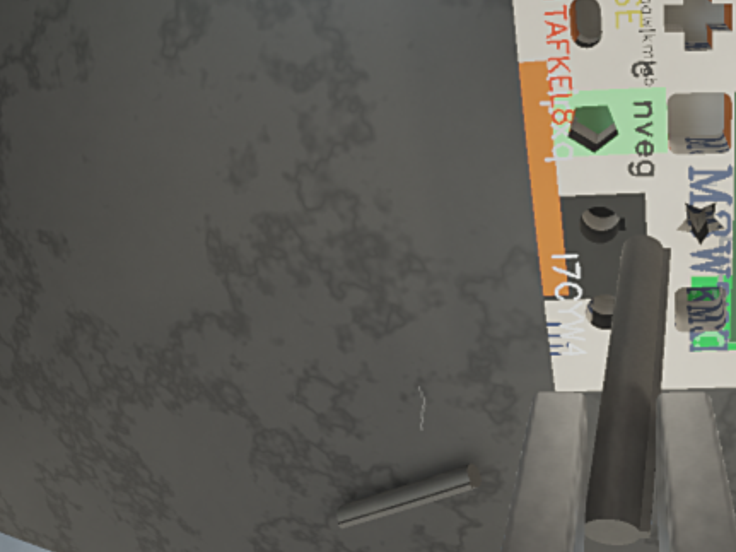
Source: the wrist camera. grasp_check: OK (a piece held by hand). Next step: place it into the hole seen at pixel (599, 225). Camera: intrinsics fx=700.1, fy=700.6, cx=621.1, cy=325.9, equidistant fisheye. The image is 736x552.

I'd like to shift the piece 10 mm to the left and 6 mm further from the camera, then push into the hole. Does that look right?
Not yet. Swing the piece's back end 3° to the right and 16° nearer to the camera, pivoting on its tip. Twist it 3° anticlockwise, as seen from its back end. Then make that move, and push it straight in.
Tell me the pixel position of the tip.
(643,250)
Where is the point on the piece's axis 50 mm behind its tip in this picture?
(618,473)
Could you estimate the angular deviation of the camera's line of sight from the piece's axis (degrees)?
41°
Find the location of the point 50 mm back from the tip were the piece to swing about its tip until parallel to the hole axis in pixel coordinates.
(642,410)
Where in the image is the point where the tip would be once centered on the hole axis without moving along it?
(592,275)
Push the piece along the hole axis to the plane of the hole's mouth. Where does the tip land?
(643,203)
